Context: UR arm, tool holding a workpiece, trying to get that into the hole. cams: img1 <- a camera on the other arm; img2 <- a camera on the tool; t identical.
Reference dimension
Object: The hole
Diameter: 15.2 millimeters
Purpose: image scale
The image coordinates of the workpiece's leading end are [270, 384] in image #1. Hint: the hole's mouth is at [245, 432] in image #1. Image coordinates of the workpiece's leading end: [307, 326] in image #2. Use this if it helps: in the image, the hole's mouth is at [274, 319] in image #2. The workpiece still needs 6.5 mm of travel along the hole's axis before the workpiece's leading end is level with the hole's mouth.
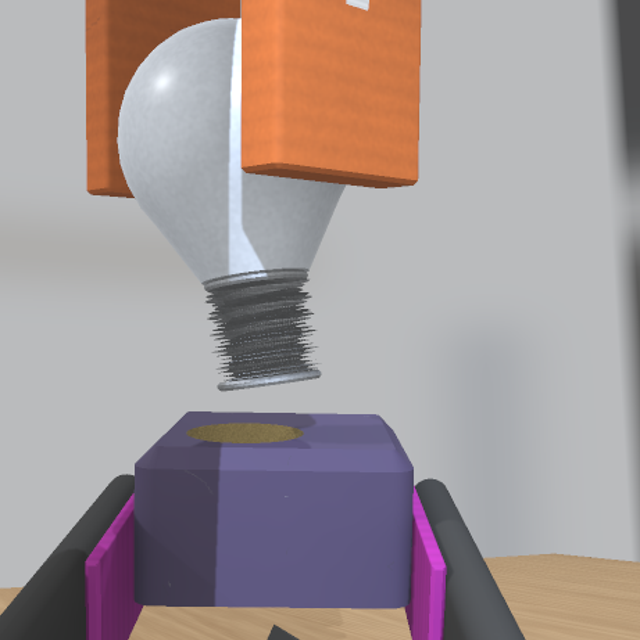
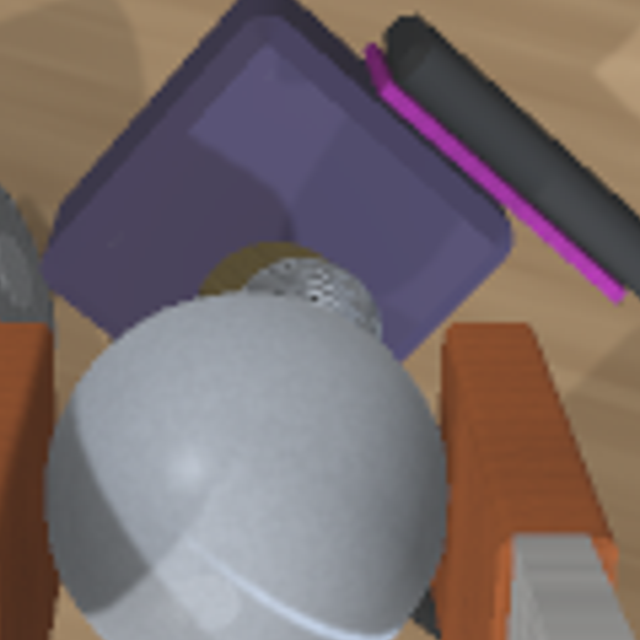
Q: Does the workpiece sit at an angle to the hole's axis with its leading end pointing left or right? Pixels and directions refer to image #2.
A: right
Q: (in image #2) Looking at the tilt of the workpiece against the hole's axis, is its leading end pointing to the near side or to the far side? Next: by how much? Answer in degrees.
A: 3° to the near side
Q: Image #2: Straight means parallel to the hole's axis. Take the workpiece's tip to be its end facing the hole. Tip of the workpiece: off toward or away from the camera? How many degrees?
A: Toward, 3°
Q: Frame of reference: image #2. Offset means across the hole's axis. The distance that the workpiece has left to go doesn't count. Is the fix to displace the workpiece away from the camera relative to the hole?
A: Yes
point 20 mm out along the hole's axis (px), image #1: [247, 278]
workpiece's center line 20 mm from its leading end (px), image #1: [249, 231]
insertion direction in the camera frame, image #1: [-0.02, 1.00, 0.06]
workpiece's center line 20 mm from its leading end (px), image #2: [271, 425]
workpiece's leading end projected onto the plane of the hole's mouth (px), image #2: [305, 302]
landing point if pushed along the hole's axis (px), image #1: [269, 434]
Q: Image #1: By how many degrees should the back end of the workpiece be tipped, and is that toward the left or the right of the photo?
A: 8°, toward the right.
